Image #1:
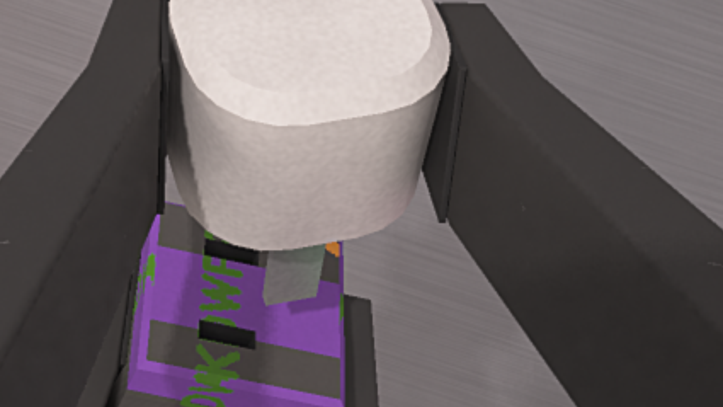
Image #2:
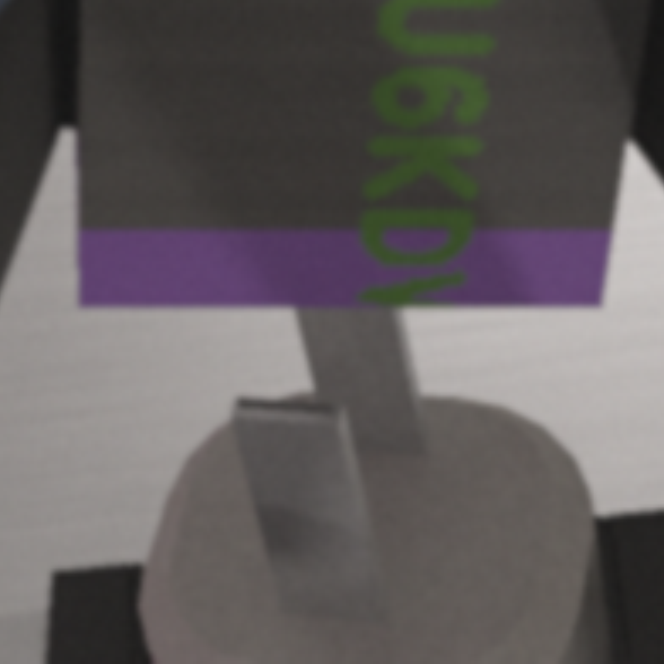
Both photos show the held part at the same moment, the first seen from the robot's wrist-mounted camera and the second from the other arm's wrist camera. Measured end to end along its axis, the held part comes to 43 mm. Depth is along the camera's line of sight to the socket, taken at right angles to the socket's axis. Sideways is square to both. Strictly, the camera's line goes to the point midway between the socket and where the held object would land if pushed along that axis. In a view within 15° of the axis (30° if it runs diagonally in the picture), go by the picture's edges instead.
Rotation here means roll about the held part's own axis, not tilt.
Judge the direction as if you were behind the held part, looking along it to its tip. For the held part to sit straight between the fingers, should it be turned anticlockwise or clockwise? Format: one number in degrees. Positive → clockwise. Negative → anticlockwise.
14

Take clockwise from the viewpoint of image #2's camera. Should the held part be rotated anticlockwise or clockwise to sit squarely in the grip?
anticlockwise

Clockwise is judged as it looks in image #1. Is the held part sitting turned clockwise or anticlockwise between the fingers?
anticlockwise
